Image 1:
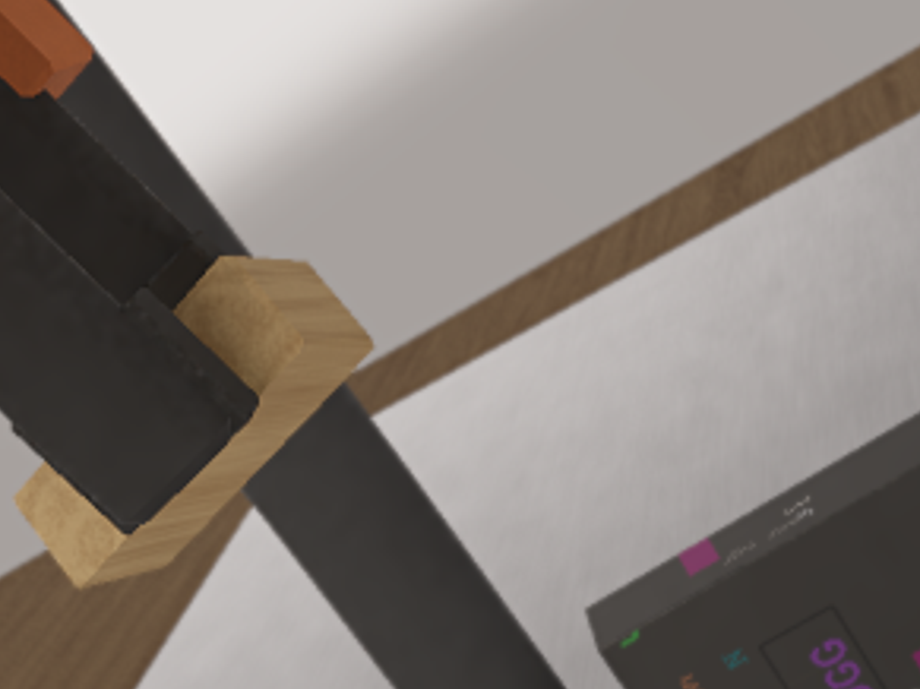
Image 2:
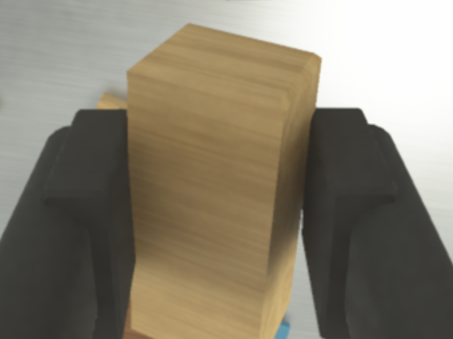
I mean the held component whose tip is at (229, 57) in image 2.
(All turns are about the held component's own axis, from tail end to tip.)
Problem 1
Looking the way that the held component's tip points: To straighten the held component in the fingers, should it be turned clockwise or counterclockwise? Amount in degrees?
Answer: 24° clockwise
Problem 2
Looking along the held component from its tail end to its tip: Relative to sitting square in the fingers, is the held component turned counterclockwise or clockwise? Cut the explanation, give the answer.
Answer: counterclockwise
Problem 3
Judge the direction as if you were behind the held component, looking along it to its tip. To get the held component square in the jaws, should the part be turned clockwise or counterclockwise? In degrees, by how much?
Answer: 24° clockwise
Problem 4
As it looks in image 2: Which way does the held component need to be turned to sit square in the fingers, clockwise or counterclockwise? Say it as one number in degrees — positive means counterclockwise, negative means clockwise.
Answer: +24
